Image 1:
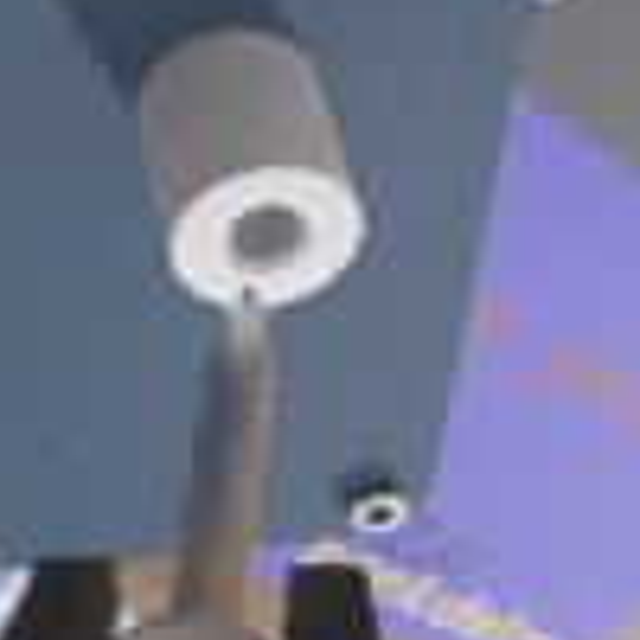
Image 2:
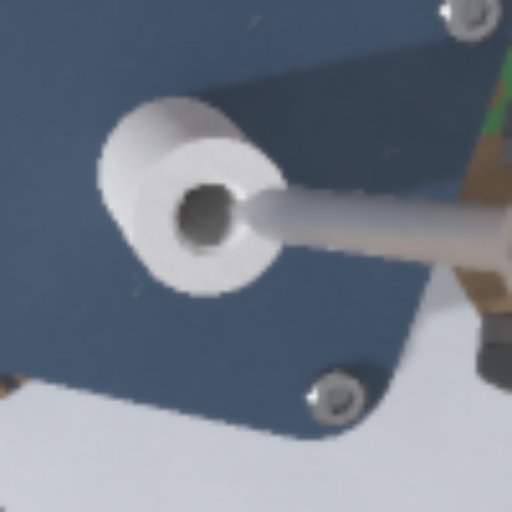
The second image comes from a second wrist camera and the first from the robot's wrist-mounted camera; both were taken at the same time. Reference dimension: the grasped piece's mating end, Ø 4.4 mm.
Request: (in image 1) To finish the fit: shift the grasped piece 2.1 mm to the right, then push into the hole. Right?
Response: No. Tilt the grasped piece's tail end 12° to the right and 17° away from the viewer, pivoting on its leading end. Then make that move, and push it straight in.
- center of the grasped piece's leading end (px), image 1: [249, 288]
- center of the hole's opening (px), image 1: [266, 239]
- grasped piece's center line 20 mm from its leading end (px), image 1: [226, 459]
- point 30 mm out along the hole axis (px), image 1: [363, 574]
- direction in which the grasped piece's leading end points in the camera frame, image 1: [0.00, -0.35, 0.94]
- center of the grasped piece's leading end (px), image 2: [231, 209]
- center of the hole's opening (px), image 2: [211, 217]
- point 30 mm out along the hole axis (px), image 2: [312, 341]
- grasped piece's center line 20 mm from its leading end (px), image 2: [373, 224]
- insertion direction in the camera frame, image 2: [-0.10, -0.25, 0.96]
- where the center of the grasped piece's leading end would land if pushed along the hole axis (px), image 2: [218, 193]
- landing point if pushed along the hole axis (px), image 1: [237, 242]

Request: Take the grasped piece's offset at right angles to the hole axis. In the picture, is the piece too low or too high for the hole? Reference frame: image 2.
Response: It's too high in the picture.

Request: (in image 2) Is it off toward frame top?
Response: Yes

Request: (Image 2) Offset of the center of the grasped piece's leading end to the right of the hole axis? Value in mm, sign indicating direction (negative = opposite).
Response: 0.5

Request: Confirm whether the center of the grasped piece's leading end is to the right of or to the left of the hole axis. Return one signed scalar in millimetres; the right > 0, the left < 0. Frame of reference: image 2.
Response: 0.5
